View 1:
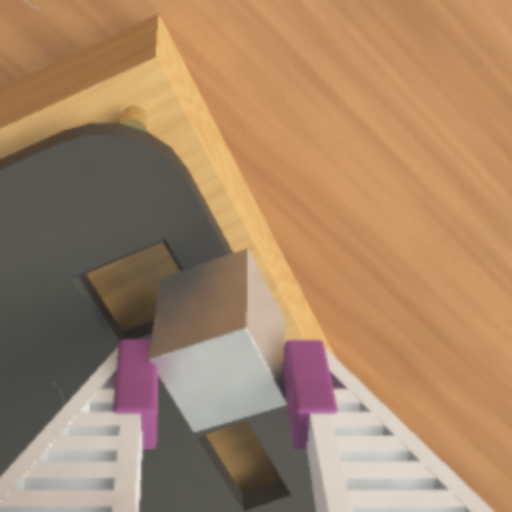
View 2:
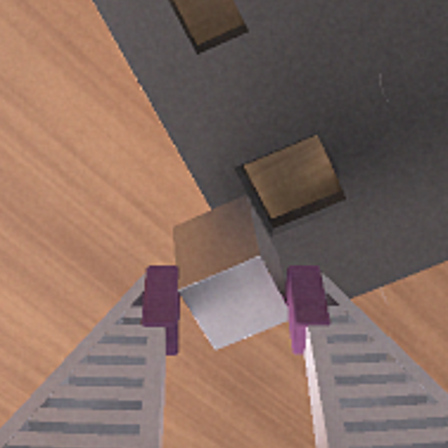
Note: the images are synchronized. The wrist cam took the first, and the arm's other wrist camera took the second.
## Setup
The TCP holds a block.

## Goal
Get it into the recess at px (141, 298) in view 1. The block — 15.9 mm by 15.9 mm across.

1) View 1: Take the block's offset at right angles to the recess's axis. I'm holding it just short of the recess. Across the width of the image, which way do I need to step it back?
To the left.
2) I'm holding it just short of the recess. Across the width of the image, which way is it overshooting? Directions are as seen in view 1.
To the right.
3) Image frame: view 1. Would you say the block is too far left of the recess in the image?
No
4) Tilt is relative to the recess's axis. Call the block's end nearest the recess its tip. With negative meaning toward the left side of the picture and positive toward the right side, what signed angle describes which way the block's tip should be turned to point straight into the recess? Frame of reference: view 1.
-4°
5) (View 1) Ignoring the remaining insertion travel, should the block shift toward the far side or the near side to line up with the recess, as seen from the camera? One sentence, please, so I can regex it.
It should shift toward the far side.
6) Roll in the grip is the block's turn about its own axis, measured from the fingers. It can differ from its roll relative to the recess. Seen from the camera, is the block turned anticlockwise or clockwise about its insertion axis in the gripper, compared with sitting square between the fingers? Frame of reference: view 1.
Anticlockwise
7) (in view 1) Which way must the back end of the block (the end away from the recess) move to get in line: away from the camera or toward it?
Toward it
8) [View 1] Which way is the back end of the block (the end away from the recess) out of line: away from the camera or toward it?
Away from the camera
